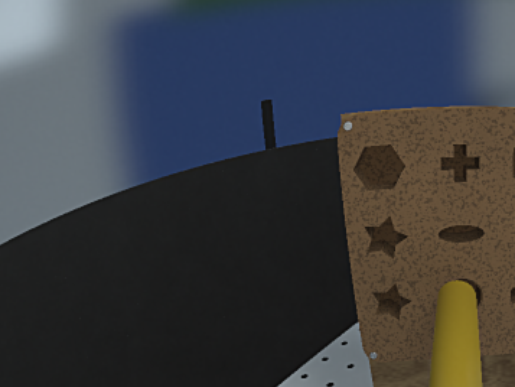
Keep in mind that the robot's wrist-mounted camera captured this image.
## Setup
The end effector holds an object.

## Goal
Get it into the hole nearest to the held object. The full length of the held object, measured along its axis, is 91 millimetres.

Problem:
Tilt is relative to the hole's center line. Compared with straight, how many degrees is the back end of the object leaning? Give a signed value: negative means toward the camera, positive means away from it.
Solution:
+2°

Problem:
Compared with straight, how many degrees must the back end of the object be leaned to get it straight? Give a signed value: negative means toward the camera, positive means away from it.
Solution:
-2°

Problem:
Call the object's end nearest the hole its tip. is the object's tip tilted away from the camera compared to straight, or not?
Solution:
no

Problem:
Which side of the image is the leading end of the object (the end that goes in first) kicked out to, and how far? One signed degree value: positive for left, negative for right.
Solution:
-6°

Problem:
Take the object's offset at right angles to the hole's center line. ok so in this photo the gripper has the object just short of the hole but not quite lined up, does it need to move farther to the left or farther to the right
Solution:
farther to the right

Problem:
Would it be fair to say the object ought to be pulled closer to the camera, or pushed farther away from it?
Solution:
pushed

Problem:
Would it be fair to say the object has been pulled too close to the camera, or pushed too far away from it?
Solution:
pulled
